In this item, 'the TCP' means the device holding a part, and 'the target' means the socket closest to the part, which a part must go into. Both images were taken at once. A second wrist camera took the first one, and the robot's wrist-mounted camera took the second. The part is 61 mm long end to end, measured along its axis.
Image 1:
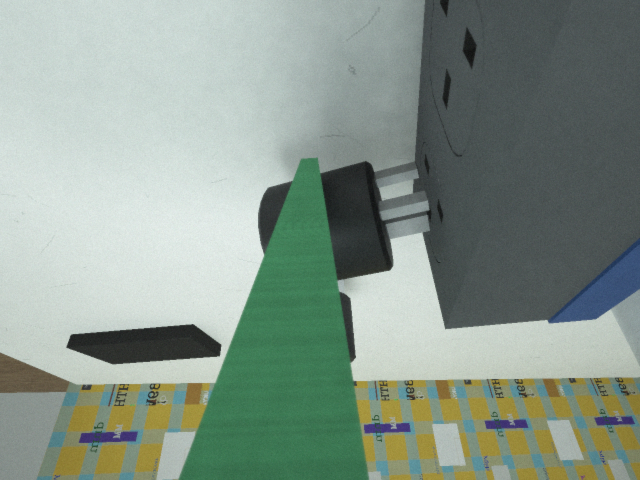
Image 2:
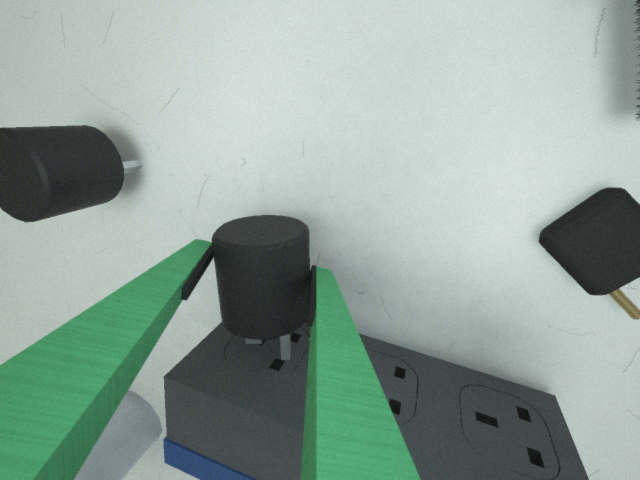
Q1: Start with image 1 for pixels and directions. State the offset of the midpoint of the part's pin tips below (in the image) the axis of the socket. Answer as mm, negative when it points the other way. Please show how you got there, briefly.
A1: Tip at (426, 204), socket at (430, 203)
Gap along the axis ≈ 1.7 mm
Pushed straight in, it lands at (431, 203)
Its miss has a component of 0.8 px toward the bottom of the picture
Scale that way ≈ 2.63 px/mm
Offset = 0.8 / 2.63 = 0.3 mm
Final answer: 0.3
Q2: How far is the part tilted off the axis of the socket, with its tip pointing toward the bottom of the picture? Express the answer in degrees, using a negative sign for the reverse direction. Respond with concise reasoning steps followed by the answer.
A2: Tip at (426, 204)
30 mm back along its center line: (350, 221)
If it were straight, that would be at (348, 215)
The difference has a component of 7.0 px toward the bottom of the picture
At about 2.52 px/mm, that's 7.0 / 2.52 = 2.8 mm
Its tail end leans asin(2.8 / 30) = 5° that way, so its tip points toward the top of the picture
Final answer: -5
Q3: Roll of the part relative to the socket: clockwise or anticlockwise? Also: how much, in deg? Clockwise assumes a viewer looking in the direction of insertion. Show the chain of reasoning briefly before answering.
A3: Across its tip, its midline runs from (422, 178) to (430, 227)
Matched to the socket, that would run from (424, 185) to (428, 220)
So it's rolled about 19° anticlockwise
Final answer: 19° anticlockwise
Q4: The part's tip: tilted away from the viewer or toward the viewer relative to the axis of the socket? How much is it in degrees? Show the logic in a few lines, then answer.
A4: If it were straight, the part would be seen about 80° from end-on
It's seen about 86° from end-on
Its tail end leans 86 - 80 = 6° away from the viewer, so its tip points toward the viewer
Final answer: 6° toward
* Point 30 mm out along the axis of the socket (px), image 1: (352, 213)
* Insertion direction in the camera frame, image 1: [0.98, -0.13, -0.13]
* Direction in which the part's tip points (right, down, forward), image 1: [0.95, -0.21, -0.24]
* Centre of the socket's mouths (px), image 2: (269, 344)
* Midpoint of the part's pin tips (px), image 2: (269, 341)
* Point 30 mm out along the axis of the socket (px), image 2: (274, 294)
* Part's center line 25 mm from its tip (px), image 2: (266, 298)
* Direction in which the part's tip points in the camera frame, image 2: [0.00, 0.94, 0.35]
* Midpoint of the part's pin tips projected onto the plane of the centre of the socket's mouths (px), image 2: (269, 344)
